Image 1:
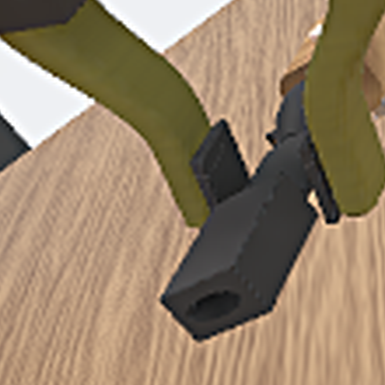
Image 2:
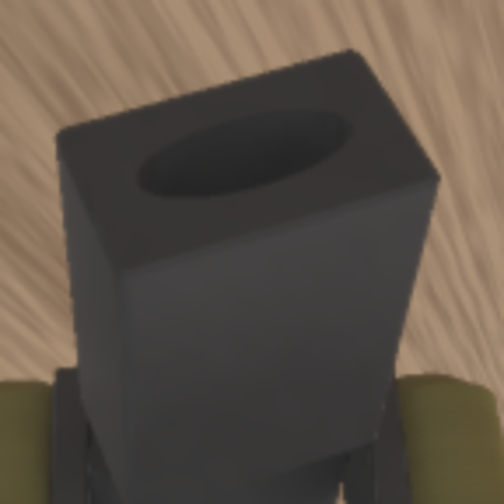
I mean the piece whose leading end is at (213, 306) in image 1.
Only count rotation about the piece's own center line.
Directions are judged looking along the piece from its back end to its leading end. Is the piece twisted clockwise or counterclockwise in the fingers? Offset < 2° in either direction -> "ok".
Clockwise
